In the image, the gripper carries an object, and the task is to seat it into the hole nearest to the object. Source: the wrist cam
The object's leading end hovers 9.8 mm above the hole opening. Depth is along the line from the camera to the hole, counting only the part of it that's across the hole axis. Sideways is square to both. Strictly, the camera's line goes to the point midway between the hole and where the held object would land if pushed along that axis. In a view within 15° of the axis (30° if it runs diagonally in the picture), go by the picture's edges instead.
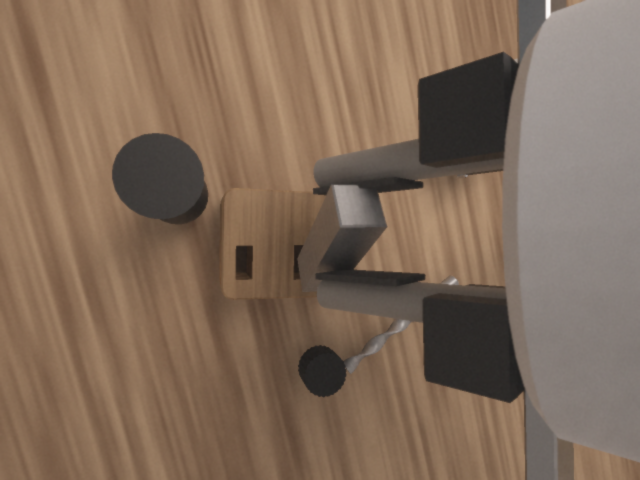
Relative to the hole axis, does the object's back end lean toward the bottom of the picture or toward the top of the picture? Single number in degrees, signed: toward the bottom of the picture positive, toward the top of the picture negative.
-27

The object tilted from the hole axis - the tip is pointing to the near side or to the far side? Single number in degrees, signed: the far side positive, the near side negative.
12

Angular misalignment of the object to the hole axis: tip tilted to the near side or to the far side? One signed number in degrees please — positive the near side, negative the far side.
-12

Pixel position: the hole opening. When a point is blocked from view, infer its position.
(310, 262)

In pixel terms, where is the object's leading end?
(316, 274)

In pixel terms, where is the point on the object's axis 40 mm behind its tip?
(349, 222)

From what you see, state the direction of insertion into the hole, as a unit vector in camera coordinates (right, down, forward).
[-0.28, -0.03, 0.96]

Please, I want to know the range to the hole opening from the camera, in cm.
15.7 cm

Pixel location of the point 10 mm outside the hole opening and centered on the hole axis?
(317, 264)

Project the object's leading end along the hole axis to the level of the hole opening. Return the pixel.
(310, 271)

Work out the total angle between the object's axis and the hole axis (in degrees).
30 degrees
